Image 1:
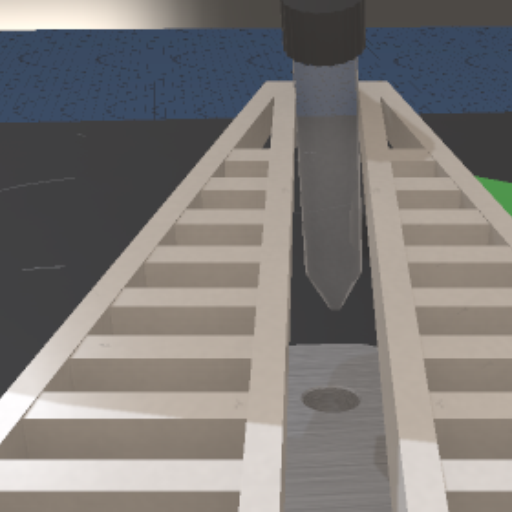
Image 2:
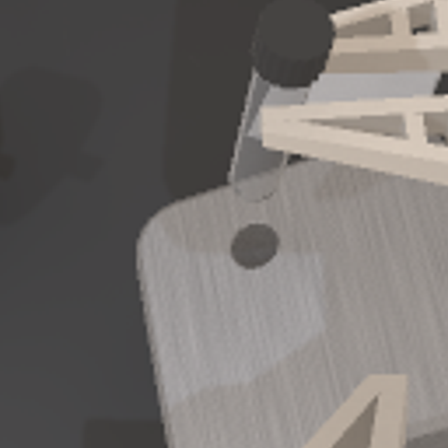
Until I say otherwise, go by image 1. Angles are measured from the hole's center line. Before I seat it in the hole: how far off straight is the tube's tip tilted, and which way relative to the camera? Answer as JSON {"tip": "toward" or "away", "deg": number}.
{"tip": "away", "deg": 24}
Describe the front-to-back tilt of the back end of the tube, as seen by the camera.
Leaning toward the camera
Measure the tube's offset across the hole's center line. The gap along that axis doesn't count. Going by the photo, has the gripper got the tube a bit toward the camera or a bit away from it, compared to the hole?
A bit toward the camera, 4.4 mm.
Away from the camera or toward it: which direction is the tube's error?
Toward the camera.
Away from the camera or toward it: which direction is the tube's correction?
Away from the camera.
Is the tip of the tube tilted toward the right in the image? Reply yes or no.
yes
